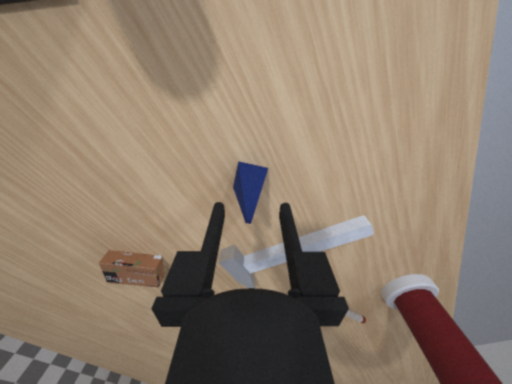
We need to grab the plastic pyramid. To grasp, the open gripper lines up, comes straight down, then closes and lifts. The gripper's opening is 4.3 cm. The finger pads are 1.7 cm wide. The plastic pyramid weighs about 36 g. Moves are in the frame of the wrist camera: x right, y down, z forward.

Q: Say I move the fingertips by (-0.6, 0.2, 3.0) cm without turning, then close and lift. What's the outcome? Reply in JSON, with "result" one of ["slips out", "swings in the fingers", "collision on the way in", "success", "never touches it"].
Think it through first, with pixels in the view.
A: Open fingertips: (223, 208) and (268, 208)
Their height above the table: 5.8 cm
Way in: clear.
The fingers overlap it by 2.0 cm from their tips.
Width at the pads: 1.3 cm
Once gripped, the pads press on it about 10° from head-on.
Weight: about 36 g
Center of mass: (249, 187), 0.0 cm horizontally from the middle of where it's gripped
The pads can hold that.
Answer: {"result": "success"}

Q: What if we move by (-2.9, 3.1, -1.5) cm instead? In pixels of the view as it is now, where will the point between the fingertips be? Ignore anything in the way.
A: (211, 254)

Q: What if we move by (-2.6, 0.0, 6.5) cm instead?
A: (230, 204)

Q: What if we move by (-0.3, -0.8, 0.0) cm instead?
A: (248, 199)
